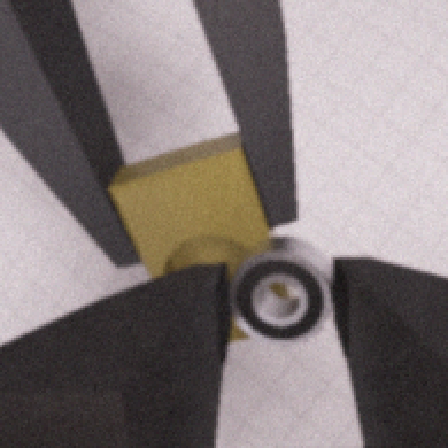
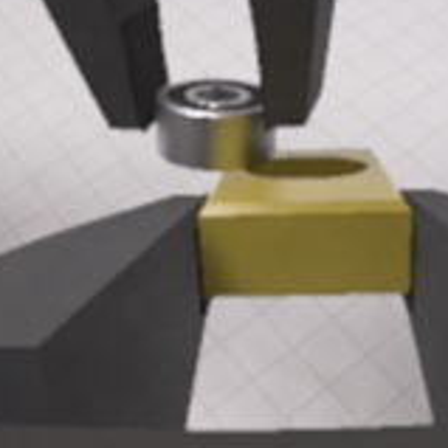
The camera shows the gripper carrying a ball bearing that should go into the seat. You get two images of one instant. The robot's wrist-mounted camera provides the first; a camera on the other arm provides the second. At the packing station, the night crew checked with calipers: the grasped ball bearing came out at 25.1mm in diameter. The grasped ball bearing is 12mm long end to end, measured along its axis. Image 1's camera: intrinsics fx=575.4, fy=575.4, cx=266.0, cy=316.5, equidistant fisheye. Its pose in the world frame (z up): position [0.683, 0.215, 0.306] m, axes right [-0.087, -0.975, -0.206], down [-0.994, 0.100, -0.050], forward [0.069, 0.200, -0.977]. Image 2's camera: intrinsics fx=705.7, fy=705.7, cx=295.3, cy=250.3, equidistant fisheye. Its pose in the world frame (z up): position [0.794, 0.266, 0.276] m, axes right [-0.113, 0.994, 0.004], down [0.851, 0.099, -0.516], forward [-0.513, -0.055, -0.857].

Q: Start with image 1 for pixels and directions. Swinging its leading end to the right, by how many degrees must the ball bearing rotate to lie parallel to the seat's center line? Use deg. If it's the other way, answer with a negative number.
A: -9

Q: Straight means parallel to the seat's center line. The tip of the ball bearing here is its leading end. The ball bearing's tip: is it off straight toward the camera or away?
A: Away, by 10°.

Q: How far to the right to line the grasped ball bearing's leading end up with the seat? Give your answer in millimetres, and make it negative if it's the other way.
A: -19.2

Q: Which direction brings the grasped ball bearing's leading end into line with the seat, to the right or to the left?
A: left

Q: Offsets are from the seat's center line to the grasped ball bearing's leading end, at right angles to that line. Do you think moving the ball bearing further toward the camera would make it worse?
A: Yes

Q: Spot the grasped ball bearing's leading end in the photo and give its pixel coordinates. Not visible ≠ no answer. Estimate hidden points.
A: [285, 282]

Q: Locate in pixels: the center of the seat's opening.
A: [211, 277]

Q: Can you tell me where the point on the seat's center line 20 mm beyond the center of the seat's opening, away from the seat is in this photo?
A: [205, 323]

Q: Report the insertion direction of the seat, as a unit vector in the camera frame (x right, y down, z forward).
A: [0.00, -0.60, 0.80]

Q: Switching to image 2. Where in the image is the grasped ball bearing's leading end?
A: [216, 147]

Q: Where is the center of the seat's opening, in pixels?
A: [306, 166]

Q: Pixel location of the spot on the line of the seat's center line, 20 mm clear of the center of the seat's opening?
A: [304, 69]

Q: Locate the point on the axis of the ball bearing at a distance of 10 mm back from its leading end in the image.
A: [217, 102]

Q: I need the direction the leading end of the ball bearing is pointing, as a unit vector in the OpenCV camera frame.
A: [-0.07, 0.86, 0.50]

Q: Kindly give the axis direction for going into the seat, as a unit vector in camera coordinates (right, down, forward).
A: [0.03, 0.95, 0.30]

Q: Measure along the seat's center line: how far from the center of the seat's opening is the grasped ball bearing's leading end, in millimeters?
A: 3.8 mm

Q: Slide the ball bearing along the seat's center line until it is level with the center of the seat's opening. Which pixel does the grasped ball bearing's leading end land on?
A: [217, 165]

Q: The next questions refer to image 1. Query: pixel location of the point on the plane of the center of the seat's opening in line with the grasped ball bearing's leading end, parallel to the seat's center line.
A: [285, 274]

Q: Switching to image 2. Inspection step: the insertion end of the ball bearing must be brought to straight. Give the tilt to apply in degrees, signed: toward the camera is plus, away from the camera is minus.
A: 13°
